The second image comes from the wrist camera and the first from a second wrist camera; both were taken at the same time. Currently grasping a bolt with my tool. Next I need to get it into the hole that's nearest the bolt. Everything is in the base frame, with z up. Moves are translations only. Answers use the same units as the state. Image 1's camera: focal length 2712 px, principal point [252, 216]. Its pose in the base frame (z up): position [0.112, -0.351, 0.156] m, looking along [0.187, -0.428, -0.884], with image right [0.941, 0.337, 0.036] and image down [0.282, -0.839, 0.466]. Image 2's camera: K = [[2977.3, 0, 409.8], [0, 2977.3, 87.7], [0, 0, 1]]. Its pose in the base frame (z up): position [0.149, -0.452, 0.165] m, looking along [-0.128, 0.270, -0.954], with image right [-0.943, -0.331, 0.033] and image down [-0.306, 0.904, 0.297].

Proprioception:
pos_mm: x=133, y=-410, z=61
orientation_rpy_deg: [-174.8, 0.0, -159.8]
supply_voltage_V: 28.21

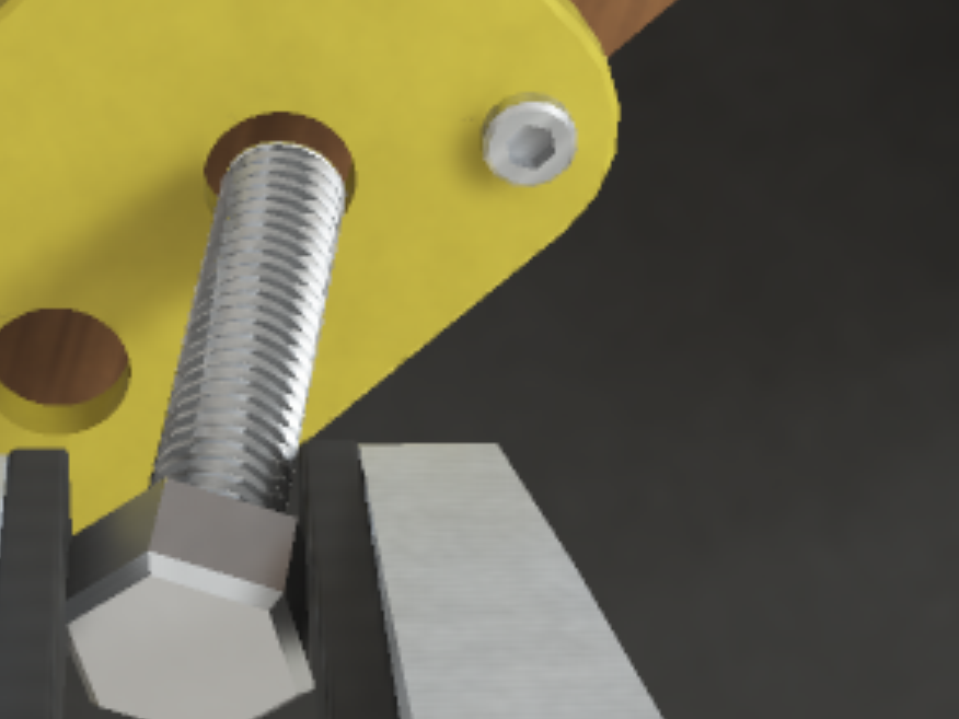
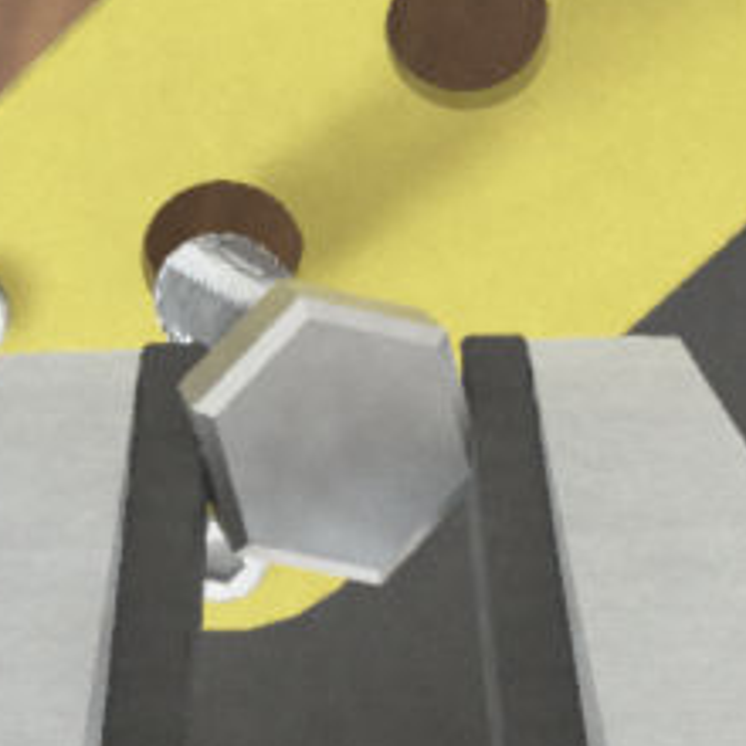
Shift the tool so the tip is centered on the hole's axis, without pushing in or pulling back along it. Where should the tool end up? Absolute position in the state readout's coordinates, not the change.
x=133, y=-411, z=61
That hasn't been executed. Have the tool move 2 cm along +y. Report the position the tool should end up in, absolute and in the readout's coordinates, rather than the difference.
x=133, y=-390, z=61
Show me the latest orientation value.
[-174.8, 0.0, -159.8]
